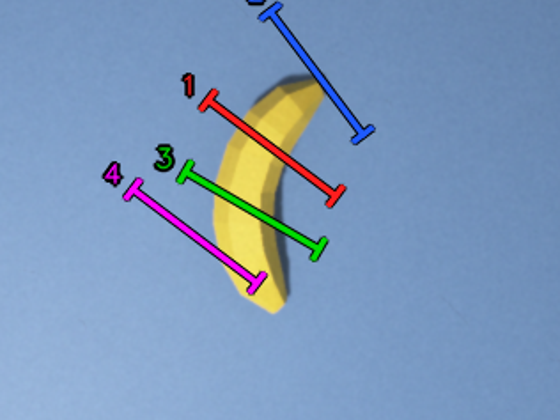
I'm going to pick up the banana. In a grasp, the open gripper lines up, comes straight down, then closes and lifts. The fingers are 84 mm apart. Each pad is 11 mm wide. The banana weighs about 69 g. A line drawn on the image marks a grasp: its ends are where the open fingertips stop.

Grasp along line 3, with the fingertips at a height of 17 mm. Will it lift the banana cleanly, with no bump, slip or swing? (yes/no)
no
